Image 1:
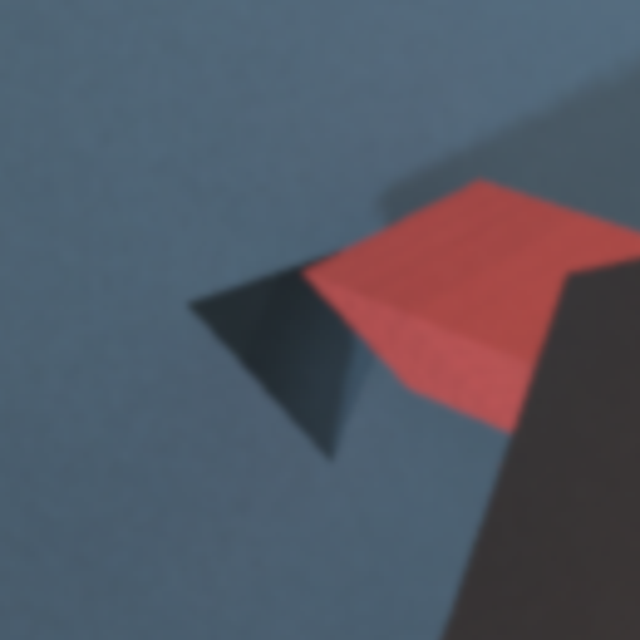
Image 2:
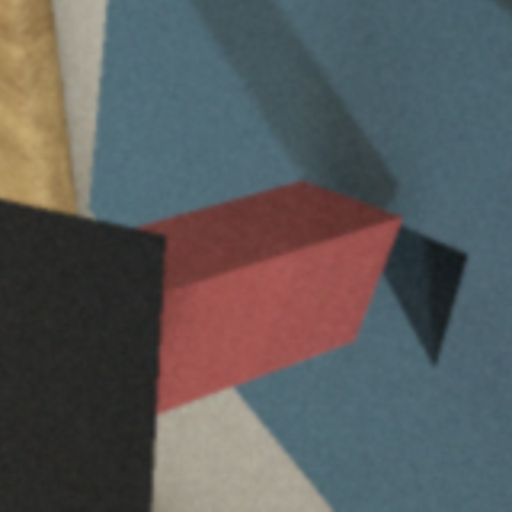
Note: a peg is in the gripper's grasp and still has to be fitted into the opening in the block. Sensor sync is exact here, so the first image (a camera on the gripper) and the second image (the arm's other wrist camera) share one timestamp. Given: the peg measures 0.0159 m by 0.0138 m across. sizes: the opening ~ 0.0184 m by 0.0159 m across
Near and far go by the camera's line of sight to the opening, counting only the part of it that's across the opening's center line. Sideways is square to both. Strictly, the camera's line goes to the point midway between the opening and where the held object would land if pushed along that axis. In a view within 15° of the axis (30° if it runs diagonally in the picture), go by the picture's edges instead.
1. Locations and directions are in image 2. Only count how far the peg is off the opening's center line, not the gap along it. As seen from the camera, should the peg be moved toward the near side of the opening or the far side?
near
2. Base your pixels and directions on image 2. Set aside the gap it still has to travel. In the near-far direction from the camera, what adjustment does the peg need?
Move it nearer the camera.
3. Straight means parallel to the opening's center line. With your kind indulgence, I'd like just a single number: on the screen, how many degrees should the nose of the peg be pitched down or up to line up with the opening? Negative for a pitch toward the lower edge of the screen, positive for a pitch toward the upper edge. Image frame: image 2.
+14°
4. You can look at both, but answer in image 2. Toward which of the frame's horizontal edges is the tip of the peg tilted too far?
Toward the bottom edge
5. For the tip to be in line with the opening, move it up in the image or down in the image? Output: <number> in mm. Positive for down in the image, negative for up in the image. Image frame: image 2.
5.4
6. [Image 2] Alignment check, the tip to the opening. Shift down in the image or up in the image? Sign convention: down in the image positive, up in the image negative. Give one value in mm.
5.4
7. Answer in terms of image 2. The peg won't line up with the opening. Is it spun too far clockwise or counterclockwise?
It's spun 3° too far counterclockwise.
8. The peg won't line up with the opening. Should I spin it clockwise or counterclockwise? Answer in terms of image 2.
Spin it 3° clockwise.
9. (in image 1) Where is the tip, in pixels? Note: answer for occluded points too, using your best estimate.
(395, 276)
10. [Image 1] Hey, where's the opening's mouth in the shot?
(319, 327)
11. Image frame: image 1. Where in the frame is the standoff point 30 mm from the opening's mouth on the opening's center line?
(478, 438)
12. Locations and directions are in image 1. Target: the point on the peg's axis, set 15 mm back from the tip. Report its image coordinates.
(522, 326)
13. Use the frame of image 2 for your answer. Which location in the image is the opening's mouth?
(413, 273)
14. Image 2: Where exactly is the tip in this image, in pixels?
(356, 243)
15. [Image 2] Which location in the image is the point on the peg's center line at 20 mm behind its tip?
(189, 298)
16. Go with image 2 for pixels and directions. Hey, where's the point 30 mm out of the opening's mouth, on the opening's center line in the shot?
(169, 464)
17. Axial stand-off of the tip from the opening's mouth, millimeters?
2.5 mm
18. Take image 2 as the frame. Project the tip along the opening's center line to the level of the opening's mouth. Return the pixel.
(374, 230)
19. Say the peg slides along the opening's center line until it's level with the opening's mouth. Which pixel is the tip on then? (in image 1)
(383, 270)
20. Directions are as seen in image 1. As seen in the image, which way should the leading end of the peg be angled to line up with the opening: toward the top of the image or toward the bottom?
bottom
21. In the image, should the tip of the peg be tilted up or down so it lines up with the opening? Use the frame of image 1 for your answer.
down
